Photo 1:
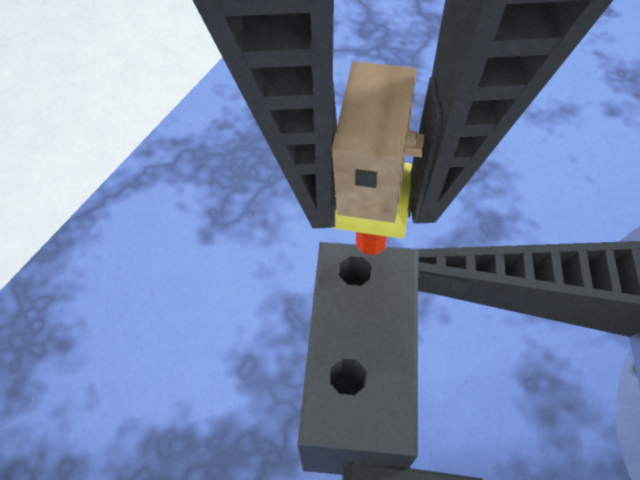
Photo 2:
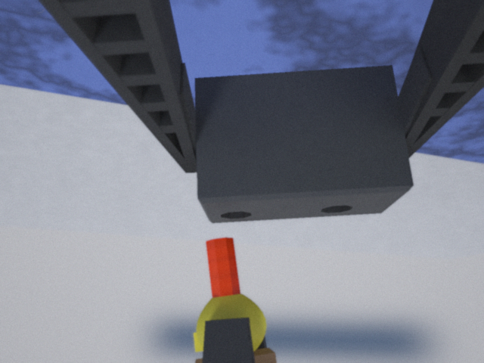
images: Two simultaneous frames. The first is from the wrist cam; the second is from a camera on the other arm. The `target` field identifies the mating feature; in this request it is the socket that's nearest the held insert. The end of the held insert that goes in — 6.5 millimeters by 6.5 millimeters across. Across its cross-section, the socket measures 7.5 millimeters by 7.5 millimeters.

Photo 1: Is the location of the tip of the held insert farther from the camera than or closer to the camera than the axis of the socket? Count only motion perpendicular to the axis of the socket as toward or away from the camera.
farther

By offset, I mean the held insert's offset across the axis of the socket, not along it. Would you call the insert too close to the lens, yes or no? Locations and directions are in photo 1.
No

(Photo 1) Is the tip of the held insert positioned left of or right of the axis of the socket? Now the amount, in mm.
2.9 mm right

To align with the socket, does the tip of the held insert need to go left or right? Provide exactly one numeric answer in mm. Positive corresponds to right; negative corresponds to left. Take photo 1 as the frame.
-2.9

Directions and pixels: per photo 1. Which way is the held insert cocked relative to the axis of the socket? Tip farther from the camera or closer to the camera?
farther

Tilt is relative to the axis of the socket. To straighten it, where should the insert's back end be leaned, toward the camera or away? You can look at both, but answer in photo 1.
It should be leaned away from the camera.

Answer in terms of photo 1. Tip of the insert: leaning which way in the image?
Right

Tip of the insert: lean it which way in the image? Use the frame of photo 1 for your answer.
Left

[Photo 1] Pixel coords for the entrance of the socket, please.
(355, 270)

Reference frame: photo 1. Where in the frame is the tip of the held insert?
(371, 241)

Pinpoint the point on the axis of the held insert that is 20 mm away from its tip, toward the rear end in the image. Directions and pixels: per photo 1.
(372, 194)

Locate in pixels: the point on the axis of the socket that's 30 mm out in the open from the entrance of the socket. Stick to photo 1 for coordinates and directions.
(362, 192)

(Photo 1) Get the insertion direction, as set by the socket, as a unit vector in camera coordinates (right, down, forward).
[0.01, 0.52, 0.85]

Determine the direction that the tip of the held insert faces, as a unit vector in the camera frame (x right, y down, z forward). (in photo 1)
[0.07, 0.45, 0.89]

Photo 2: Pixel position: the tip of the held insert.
(219, 239)

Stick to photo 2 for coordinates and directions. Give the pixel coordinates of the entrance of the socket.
(236, 215)

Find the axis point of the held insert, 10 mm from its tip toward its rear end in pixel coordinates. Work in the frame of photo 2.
(224, 282)

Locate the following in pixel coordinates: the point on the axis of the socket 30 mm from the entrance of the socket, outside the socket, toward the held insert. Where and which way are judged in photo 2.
(242, 344)

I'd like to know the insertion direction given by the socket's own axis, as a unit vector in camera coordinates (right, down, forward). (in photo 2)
[-0.05, -0.95, 0.30]

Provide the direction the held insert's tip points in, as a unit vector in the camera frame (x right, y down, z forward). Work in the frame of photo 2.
[-0.14, -0.96, 0.25]

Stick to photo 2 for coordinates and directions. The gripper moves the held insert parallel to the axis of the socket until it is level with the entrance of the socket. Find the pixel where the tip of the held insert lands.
(218, 213)

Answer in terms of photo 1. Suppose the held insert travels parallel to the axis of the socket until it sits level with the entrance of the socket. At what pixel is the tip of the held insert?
(369, 256)
